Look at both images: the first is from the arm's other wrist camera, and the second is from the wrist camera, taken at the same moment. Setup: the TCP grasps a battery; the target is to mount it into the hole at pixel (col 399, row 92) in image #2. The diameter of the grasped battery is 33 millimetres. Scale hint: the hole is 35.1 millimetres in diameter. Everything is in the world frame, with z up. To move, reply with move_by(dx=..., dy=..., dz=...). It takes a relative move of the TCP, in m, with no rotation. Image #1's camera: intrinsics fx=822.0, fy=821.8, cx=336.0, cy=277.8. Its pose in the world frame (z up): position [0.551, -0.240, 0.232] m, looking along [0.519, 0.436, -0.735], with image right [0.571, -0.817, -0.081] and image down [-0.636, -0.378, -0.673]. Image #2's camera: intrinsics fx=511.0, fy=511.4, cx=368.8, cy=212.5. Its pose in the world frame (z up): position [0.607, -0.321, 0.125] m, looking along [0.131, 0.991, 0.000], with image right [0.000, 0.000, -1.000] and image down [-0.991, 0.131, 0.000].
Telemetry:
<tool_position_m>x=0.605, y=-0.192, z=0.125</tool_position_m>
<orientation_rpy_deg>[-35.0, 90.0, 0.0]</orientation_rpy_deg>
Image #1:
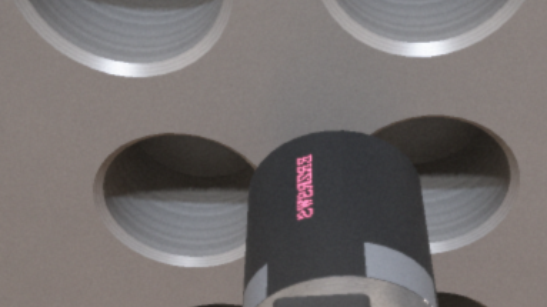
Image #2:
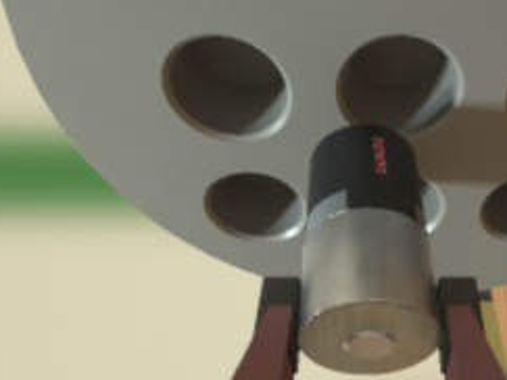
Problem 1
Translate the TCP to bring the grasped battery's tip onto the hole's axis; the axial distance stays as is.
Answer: move_by(dx=0.011, dy=-0.015, dz=-0.011)
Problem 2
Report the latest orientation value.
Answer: [-35.0, 90.0, 0.0]
